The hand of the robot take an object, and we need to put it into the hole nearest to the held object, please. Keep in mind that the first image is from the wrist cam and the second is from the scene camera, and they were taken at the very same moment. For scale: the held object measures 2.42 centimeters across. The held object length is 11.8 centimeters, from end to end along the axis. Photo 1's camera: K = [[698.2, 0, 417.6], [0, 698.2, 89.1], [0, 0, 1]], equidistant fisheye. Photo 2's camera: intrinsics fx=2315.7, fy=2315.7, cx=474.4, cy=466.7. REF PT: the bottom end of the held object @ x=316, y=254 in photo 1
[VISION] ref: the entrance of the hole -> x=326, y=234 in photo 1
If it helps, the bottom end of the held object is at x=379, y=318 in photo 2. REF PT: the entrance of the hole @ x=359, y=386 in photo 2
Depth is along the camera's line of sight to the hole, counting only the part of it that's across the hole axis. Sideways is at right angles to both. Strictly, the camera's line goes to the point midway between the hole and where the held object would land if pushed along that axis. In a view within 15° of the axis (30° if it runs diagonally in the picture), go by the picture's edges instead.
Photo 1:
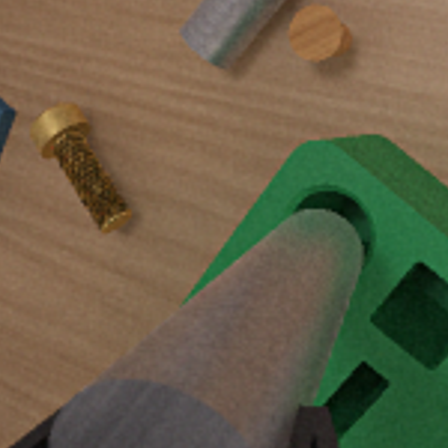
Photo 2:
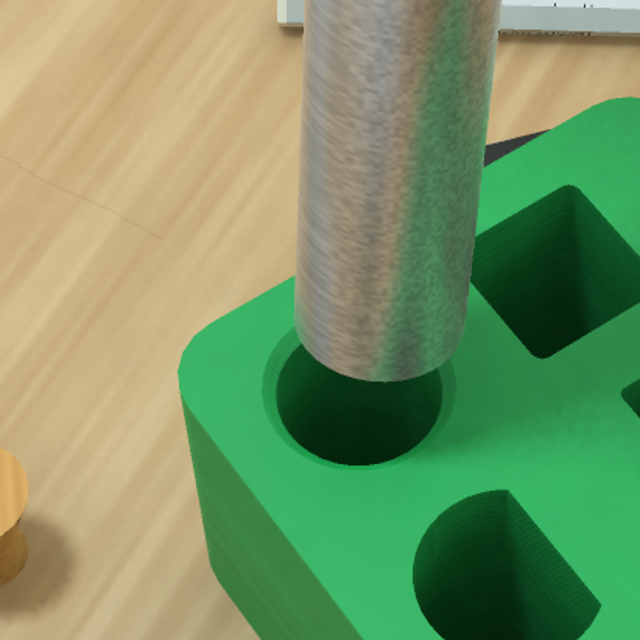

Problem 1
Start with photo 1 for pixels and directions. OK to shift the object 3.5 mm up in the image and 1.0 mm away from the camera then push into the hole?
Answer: Not yet. Swing the object's tail end 6 degrees up in the image and 10 degrees away from the camera, pivoting on its leading end. Then make that move, and guide it straight in.
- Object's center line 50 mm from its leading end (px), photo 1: x=279, y=307
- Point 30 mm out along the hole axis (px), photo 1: x=286, y=254
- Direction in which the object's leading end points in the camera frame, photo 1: [0.00, 0.03, 1.00]
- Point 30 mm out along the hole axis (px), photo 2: x=354, y=271
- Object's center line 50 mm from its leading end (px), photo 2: x=400, y=40
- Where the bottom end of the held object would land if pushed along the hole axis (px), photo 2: x=381, y=375
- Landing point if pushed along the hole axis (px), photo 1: x=335, y=243

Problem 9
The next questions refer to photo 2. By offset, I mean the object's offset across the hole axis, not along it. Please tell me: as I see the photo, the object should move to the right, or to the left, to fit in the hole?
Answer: To the left

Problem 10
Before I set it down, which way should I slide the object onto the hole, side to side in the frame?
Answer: Left
